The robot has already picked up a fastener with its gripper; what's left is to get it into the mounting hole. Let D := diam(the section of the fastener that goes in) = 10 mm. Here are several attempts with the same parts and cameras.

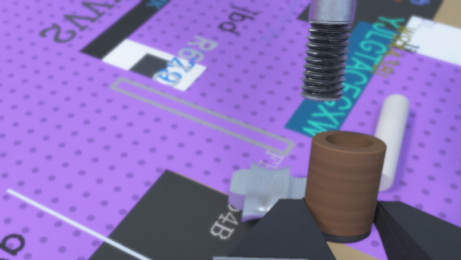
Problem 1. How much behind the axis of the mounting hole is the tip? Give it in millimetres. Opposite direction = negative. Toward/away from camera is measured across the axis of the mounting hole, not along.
-2.9

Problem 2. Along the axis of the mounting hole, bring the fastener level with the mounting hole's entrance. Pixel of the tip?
(314, 140)

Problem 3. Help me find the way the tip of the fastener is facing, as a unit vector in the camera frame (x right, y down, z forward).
[-0.02, 0.91, 0.41]

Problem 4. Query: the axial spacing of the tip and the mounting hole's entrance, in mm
10.7 mm

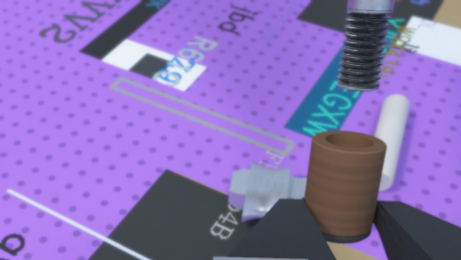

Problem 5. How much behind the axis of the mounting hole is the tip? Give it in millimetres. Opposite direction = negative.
0.0

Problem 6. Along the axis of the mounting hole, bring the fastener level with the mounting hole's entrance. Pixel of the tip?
(349, 140)

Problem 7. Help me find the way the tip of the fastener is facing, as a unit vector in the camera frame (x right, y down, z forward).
[-0.02, 0.91, 0.41]

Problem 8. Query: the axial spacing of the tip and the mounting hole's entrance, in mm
13.0 mm

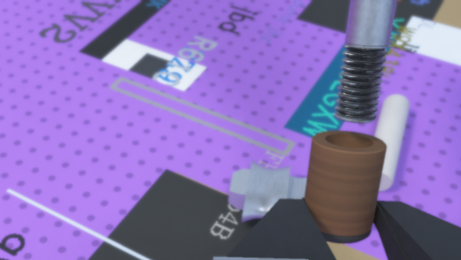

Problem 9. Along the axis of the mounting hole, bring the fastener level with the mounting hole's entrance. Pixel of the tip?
(351, 140)

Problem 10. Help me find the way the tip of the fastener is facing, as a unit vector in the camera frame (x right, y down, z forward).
[-0.02, 0.91, 0.41]

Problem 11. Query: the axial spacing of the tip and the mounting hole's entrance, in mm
5.7 mm

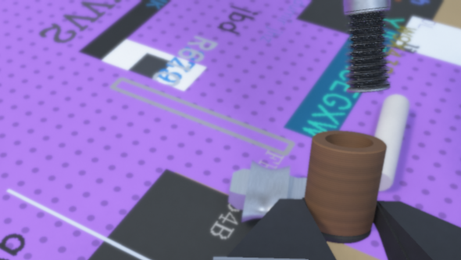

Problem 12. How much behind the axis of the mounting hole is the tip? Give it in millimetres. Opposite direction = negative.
-3.3

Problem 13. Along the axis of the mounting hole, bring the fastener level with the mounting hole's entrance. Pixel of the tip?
(359, 145)

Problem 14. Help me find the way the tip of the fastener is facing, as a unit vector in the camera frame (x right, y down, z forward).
[0.11, 0.96, 0.27]

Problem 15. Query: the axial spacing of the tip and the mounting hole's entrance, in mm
13.2 mm

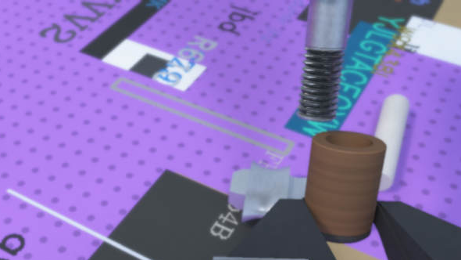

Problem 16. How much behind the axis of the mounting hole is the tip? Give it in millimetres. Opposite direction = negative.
4.6

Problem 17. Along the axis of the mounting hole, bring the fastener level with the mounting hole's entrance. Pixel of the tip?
(314, 131)

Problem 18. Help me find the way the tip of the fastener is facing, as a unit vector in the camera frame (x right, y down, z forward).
[-0.02, 0.91, 0.41]

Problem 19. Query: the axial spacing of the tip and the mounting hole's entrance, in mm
3.9 mm
